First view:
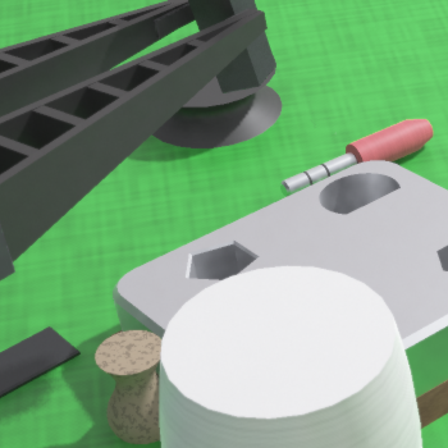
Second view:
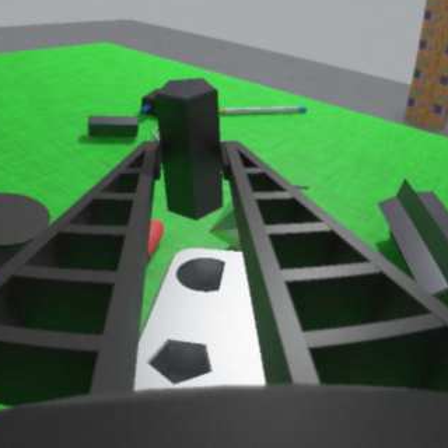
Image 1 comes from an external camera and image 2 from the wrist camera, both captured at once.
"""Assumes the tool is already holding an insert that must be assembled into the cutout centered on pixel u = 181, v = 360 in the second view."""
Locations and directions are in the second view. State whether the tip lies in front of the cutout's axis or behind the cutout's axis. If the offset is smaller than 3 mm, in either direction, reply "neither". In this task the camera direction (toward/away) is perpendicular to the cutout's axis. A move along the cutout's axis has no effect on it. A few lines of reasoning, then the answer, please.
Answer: The second view: tip at (195, 205), cutout at (181, 360)
The first view: tip at (245, 77), cutout at (219, 261)
Let g be the gap along the axis, d the offset away from the second view's camera, and s the offset to the right in the second view
s ≈ 4.3 mm
In the second view it looks 51.2 mm out along the axis: 0.68 g + 0.74 d - 0.01 s = 51.2
In the first view it looks 19.0 mm across the axis (right is positive): 0.81 d + 0.59 s = 19.0
Solving: g = 53.2 mm, d = 20.3 mm
Answer: Behind

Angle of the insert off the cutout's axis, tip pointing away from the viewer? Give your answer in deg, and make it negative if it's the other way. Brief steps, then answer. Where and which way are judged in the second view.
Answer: Tip at (195, 205)
30 mm back along its center line: (188, 124)
If it were straight, that would be at (196, 119)
The difference has a component of 3.5 px toward the viewer
At about 1.02 px/mm, that's 3.5 / 1.02 = 3.4 mm
Its tail end leans asin(3.4 / 30) = 7° that way, so its tip points away from the viewer
Answer: 7

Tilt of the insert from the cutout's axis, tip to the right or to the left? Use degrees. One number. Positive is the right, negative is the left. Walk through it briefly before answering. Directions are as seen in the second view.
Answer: Tip at (195, 205)
30 mm back along its center line: (188, 124)
If it were straight, that would be at (196, 119)
The difference has a component of 7.4 px to the left
At about 3.25 px/mm, that's 7.4 / 3.25 = 2.3 mm
Its tail end leans asin(2.3 / 30) = 4° that way, so its tip points to the right
Answer: 4

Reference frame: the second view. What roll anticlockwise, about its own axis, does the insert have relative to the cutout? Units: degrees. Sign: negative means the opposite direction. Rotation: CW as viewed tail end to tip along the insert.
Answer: 12

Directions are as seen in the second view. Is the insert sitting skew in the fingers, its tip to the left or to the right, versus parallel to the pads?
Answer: Right

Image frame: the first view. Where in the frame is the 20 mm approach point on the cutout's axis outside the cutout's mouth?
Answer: (206, 205)

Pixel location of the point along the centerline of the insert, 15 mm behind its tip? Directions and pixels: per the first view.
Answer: (229, 31)

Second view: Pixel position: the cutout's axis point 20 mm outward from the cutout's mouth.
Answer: (181, 320)

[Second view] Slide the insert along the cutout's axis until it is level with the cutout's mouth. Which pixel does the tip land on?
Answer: (193, 322)

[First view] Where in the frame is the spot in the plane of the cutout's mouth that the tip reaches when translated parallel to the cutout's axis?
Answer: (276, 234)
